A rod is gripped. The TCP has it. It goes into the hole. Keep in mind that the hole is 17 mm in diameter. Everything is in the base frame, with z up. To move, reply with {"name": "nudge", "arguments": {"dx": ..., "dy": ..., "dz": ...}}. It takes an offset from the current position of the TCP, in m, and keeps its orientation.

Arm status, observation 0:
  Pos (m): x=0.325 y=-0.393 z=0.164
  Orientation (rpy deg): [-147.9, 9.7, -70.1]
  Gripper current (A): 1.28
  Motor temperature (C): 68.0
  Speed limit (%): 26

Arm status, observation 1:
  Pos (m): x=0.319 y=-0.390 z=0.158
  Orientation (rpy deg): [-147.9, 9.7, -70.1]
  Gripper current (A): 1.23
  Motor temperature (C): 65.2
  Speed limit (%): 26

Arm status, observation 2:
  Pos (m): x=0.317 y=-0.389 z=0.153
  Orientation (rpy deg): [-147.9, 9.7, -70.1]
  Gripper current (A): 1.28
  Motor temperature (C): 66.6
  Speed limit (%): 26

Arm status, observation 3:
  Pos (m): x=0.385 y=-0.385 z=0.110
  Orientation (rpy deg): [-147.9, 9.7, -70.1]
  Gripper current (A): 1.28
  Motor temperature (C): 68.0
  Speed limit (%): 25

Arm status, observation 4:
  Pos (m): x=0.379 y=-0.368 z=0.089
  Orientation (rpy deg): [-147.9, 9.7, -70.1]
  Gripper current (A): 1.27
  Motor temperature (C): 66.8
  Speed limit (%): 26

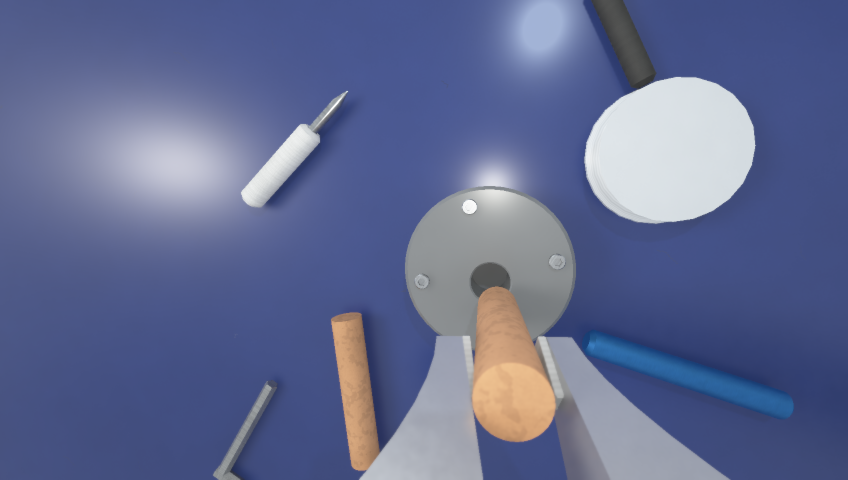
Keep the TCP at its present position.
{"name": "nudge", "arguments": {"dx": 0.000, "dy": 0.000, "dz": 0.000}}

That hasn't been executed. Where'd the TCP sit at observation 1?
x=0.319 y=-0.390 z=0.158
